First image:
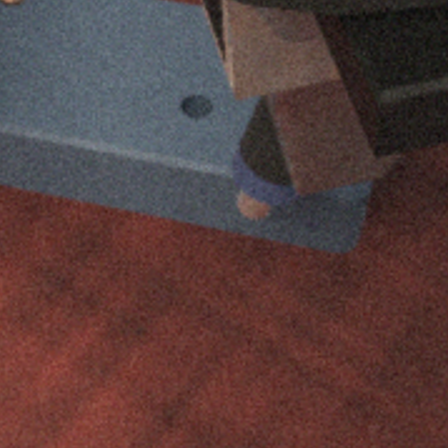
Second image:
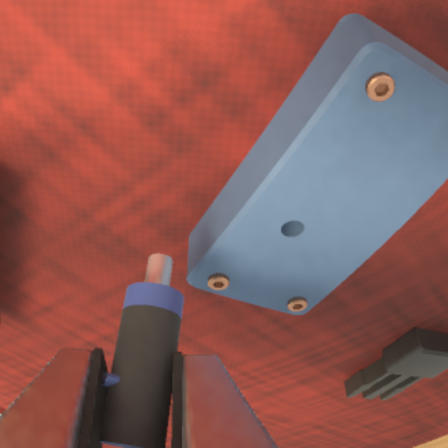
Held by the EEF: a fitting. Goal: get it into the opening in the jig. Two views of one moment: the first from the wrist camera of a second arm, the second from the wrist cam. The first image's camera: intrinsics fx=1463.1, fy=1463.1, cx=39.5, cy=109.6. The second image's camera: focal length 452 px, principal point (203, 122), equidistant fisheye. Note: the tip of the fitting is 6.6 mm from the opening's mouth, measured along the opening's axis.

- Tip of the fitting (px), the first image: (252, 205)
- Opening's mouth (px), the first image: (196, 106)
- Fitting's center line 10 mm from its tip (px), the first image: (277, 156)
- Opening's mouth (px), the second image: (292, 229)
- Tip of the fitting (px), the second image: (161, 259)
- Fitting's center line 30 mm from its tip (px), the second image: (132, 437)
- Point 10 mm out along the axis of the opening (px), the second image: (300, 273)
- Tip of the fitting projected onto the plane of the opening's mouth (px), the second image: (164, 230)
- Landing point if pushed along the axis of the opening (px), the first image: (248, 238)
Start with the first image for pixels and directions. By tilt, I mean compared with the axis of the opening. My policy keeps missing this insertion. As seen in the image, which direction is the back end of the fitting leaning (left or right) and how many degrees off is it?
Right, 12 degrees
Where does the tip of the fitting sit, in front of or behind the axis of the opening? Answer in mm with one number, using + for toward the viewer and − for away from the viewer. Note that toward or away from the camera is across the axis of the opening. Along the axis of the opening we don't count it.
21.2
